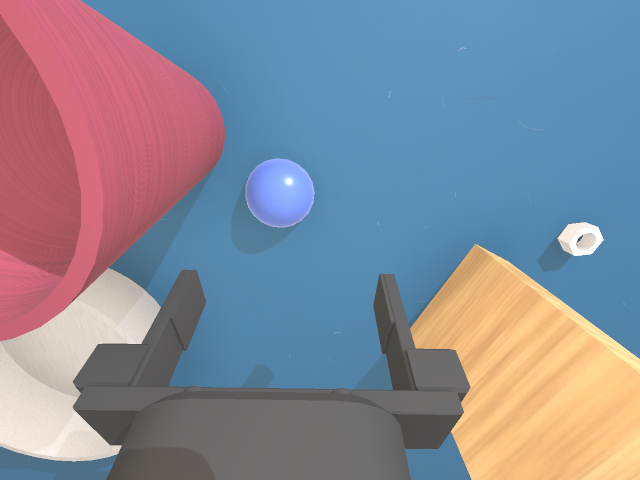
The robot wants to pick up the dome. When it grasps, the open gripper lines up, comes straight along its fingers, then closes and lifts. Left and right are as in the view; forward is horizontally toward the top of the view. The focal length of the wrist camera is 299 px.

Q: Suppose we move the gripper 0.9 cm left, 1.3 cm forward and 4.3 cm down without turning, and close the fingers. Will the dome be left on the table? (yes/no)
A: yes

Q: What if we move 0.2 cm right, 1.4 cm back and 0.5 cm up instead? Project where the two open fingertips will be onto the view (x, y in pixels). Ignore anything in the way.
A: (208, 322) and (381, 325)
